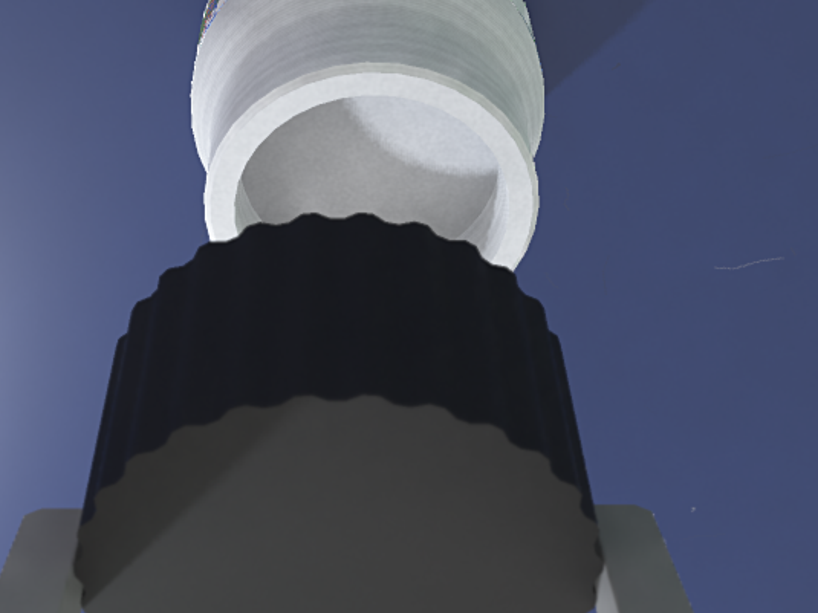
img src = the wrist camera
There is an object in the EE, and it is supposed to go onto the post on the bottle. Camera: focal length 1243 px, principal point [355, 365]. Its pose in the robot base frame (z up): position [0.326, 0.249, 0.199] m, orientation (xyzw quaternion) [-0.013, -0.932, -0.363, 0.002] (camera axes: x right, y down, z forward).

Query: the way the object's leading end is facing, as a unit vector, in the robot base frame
[0.00, 0.02, -1.00]

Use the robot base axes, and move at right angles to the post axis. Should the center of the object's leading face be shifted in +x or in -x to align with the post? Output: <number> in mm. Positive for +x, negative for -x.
-5

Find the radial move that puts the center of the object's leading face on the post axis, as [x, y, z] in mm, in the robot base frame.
[-5.0, 1.7, 0.0]

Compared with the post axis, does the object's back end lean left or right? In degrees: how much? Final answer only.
0°

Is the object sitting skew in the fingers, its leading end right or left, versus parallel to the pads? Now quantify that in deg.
0°

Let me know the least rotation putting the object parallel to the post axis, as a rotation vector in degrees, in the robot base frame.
[-1, 0, 0]

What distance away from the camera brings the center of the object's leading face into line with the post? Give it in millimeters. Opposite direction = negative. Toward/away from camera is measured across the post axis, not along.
2

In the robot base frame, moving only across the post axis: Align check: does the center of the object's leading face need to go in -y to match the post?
No

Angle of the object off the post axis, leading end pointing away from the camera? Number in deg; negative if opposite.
1

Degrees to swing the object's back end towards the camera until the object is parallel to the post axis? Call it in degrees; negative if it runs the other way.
-1

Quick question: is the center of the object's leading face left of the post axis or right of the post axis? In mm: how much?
Left, 5 mm

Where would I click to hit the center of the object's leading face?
[339, 398]

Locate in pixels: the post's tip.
[371, 216]

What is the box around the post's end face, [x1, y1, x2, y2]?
[211, 73, 532, 336]

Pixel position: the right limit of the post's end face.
[532, 212]

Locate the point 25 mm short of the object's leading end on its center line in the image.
[339, 554]

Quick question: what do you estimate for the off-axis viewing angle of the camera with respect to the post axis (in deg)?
36°

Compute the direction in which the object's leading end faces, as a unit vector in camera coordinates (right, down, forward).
[-0.01, -0.66, 0.75]

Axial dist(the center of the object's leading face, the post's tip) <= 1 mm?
No

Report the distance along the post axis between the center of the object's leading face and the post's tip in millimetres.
41 mm

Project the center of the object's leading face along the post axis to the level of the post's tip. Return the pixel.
[338, 208]

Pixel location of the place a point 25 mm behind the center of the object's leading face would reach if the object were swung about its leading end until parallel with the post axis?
[340, 557]
